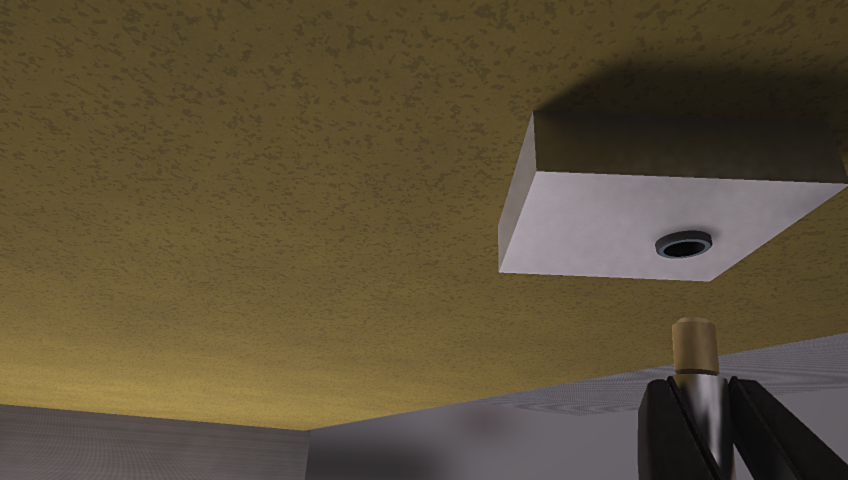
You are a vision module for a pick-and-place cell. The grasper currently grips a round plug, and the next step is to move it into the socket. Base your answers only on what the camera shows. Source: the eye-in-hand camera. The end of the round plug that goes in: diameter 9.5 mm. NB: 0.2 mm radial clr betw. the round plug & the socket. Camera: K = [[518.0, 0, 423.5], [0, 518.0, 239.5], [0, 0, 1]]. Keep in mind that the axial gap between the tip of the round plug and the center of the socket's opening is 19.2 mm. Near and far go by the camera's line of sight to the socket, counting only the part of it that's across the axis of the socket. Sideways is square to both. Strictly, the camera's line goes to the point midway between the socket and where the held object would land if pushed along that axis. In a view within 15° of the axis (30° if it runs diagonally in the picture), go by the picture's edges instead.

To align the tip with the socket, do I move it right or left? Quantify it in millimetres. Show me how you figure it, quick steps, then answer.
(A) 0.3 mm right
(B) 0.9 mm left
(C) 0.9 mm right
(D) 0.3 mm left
Tip at (693, 320), socket at (683, 249)
Gap along the axis ≈ 19.2 mm
Pushed straight in, it lands at (680, 249)
Its miss has a component of 3.9 px left
Scale that way ≈ 4.25 px/mm
Offset = 3.9 / 4.25 = 0.9 mm
Answer: C
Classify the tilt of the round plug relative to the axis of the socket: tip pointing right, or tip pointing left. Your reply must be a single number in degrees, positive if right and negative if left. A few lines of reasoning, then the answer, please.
Tip at (693, 320)
20 mm back along its center line: (698, 405)
If it were straight, that would be at (708, 405)
The difference has a component of 9.5 px left
At about 4.85 px/mm, that's 9.5 / 4.85 = 2.0 mm
Its tail end leans asin(2.0 / 20) = 6° that way, so its tip points right
Answer: 6
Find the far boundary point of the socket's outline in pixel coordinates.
(685, 256)
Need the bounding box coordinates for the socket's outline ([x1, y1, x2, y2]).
[663, 241, 705, 256]
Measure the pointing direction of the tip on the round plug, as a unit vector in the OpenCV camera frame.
[0.13, -0.92, 0.37]
